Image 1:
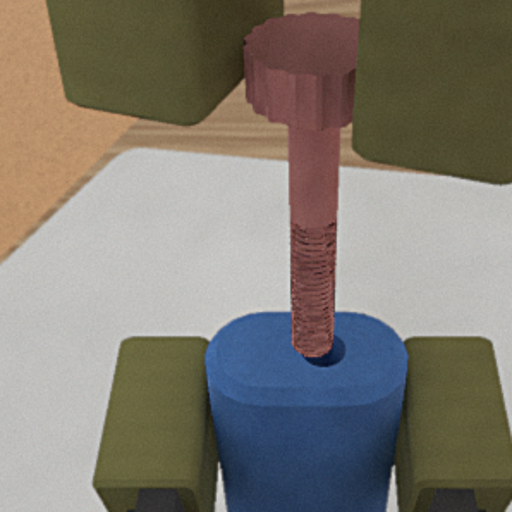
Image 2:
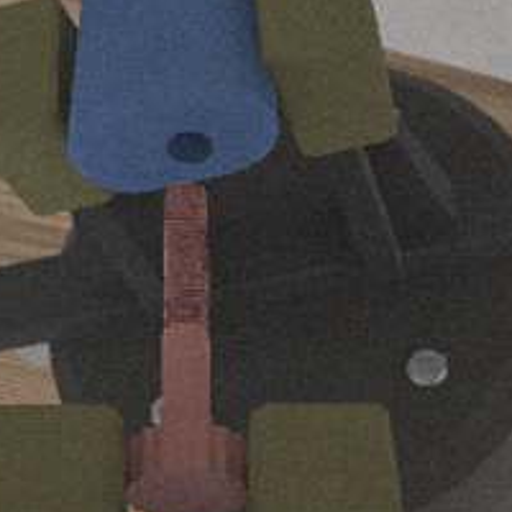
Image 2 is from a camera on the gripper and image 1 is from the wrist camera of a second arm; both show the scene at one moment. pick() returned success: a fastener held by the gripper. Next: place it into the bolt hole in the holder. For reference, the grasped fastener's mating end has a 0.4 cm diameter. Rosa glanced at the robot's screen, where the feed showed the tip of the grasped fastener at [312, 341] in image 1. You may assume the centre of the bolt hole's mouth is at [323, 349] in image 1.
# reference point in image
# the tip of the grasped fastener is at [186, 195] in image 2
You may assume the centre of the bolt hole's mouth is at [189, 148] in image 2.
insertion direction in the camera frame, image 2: [-0.02, -0.78, 0.62]
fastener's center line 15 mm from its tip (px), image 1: [313, 217]
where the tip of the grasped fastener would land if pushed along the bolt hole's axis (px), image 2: [186, 165]
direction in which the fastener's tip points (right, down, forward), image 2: [-0.02, -0.78, 0.62]

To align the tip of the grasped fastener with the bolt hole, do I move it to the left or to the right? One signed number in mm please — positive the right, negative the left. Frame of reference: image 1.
1.1

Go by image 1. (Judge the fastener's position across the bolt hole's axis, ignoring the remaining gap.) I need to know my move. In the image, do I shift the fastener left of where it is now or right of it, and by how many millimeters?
Right of it, 1.1 mm
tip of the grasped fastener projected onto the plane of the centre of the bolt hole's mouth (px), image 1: [312, 367]
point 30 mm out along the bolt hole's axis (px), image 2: [190, 437]

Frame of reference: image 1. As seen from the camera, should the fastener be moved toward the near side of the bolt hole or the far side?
far

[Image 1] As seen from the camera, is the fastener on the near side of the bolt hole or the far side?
near
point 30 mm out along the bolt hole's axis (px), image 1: [329, 75]
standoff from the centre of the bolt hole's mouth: 3.7 mm
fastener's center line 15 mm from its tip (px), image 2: [186, 330]

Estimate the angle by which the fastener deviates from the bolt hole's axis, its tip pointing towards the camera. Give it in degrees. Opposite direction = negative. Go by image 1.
0
